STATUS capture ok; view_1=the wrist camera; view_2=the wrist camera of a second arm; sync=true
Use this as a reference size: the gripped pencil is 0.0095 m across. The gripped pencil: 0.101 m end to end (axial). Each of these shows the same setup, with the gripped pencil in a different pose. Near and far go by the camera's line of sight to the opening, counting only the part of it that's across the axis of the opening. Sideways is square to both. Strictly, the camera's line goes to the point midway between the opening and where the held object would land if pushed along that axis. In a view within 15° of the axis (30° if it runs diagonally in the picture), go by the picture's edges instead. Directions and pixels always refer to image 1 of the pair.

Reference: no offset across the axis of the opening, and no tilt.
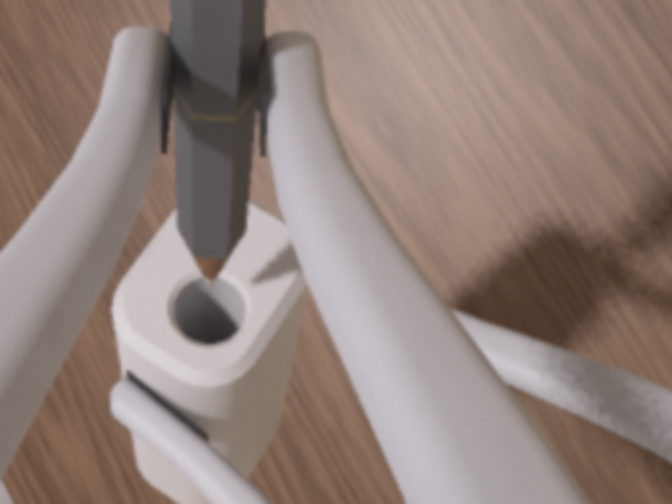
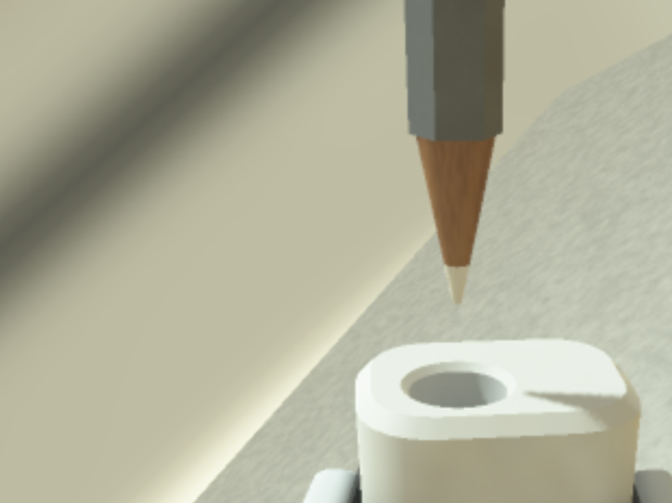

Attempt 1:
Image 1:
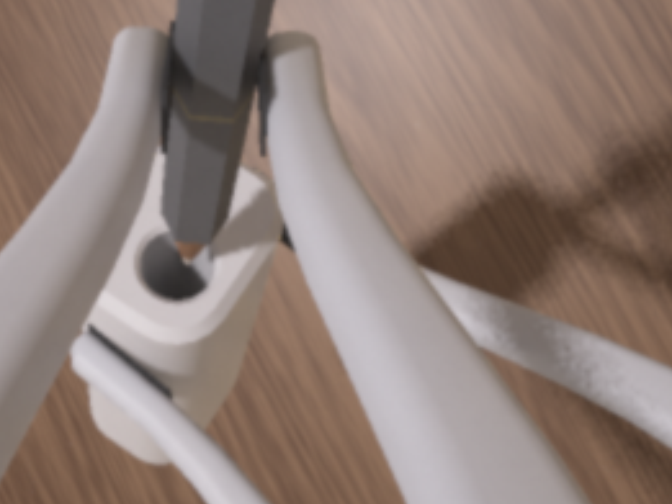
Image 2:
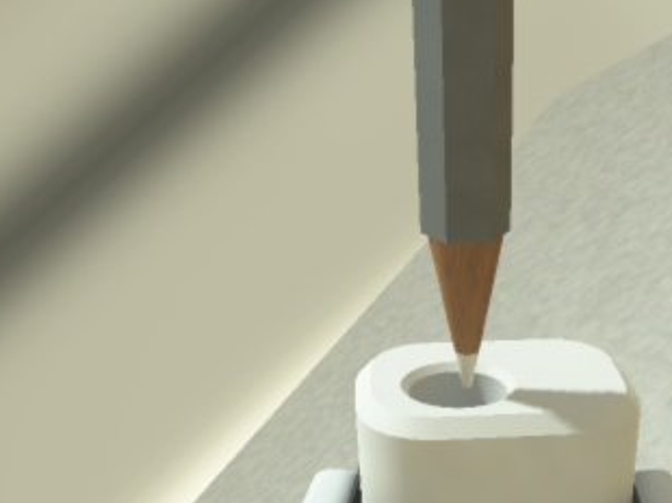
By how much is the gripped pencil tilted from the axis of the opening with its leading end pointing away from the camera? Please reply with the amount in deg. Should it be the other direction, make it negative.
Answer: 1

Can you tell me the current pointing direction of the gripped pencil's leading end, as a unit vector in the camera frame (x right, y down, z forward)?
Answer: [-0.05, 0.46, 0.88]

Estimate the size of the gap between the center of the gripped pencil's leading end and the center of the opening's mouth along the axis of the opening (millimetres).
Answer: 0.2

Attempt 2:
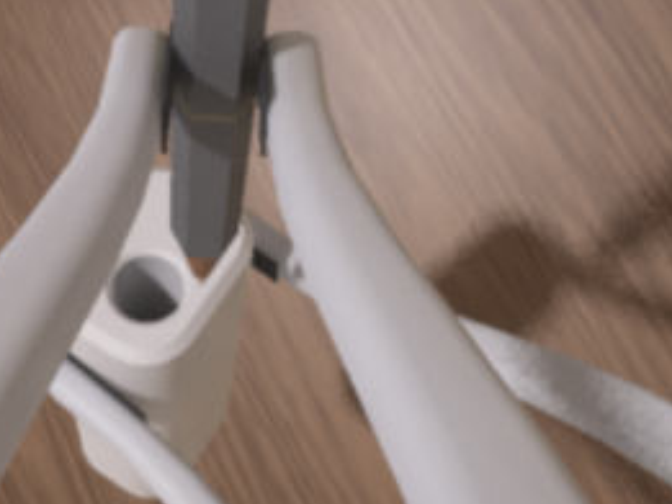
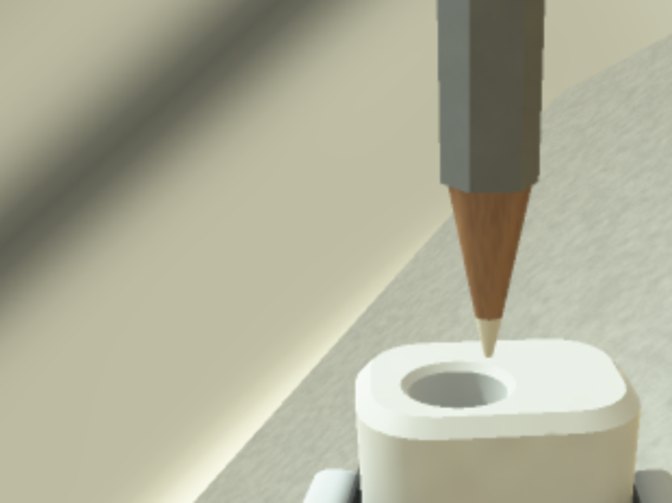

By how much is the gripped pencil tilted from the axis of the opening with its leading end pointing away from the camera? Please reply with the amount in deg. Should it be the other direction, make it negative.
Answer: 0

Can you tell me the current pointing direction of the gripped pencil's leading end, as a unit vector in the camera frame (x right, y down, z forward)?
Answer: [-0.02, 0.52, 0.85]

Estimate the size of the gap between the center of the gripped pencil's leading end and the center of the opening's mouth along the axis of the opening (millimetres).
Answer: 6.5

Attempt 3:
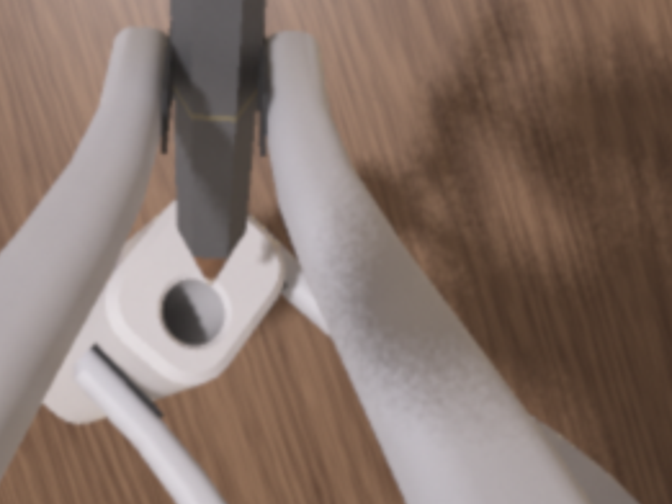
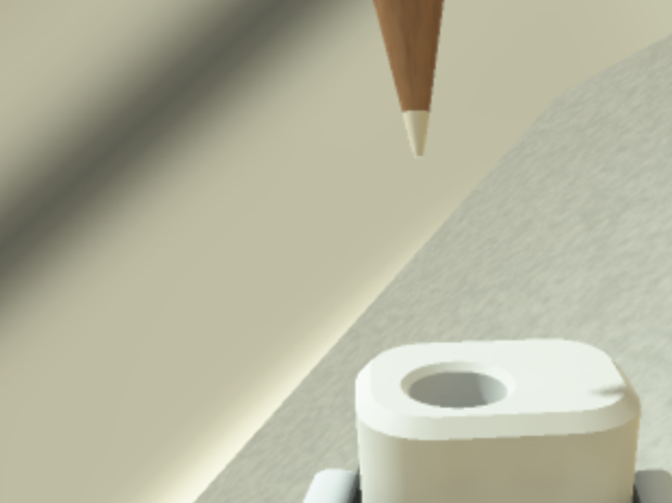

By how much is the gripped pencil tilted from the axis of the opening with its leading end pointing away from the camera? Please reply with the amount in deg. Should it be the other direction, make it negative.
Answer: 10

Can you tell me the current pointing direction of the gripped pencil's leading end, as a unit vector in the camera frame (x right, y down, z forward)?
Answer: [0.00, 0.52, 0.85]

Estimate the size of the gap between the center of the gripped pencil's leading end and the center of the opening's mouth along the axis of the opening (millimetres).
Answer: 24.1

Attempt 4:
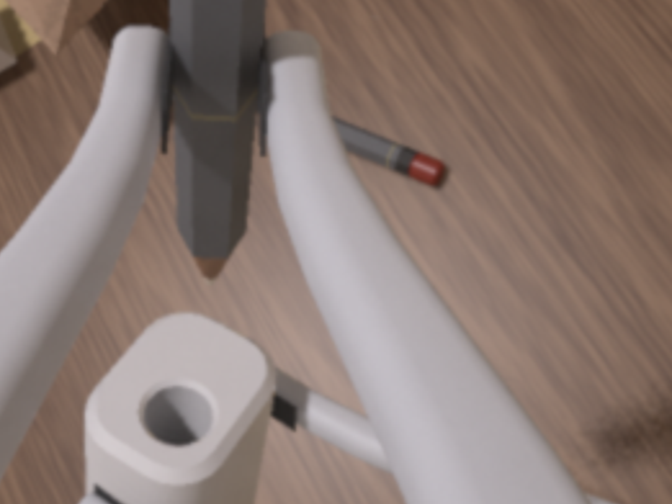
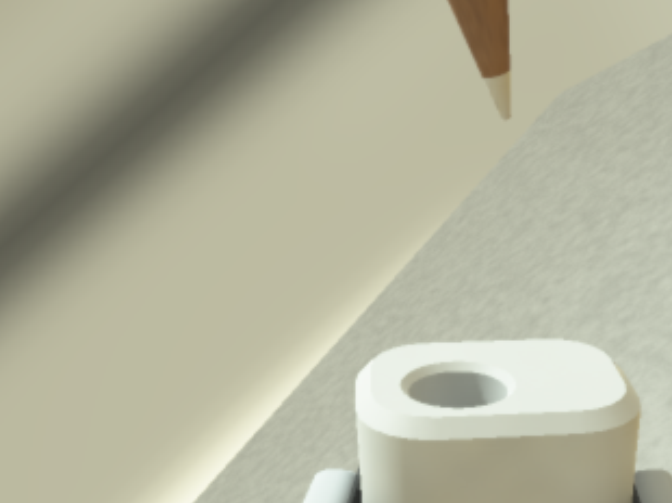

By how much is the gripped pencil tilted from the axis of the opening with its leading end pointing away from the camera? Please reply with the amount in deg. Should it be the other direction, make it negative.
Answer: 16

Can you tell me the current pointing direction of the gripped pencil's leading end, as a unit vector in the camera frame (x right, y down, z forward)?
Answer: [0.00, 0.52, 0.85]

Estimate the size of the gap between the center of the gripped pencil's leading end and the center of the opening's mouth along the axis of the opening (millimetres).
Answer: 28.7

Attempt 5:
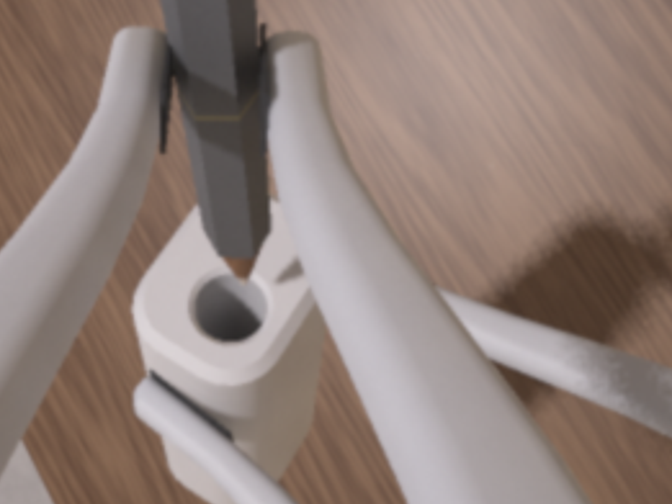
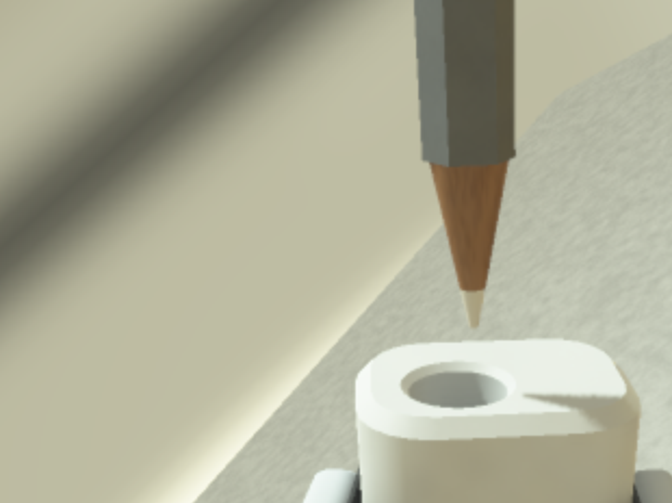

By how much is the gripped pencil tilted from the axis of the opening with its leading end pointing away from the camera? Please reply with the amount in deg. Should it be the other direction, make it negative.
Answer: 0

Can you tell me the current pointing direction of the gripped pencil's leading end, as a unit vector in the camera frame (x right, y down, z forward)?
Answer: [0.09, 0.52, 0.85]

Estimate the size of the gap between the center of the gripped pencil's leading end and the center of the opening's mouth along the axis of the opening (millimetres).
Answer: 7.3
